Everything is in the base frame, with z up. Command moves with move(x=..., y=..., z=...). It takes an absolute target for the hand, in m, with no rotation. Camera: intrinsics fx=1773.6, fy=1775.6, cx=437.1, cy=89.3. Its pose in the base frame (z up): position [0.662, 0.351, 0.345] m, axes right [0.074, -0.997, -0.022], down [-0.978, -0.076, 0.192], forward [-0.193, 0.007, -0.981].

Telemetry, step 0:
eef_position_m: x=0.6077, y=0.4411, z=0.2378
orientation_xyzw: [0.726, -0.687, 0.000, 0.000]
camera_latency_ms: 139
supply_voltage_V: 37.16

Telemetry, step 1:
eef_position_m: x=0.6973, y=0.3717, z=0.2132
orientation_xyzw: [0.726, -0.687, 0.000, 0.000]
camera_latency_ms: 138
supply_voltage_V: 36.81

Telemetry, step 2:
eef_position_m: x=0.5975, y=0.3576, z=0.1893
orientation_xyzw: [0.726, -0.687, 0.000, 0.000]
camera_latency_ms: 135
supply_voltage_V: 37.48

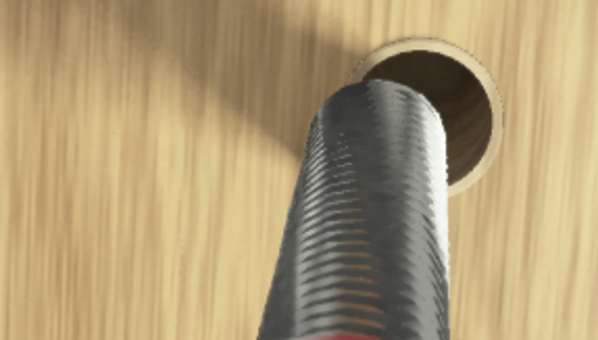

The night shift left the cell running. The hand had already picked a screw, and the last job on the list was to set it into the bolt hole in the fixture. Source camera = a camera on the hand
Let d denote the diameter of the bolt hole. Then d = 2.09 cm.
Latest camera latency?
135 ms
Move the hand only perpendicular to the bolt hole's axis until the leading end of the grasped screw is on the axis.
move(x=0.6005, y=0.3516, z=0.1893)
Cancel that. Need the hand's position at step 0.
x=0.6077, y=0.4411, z=0.2378
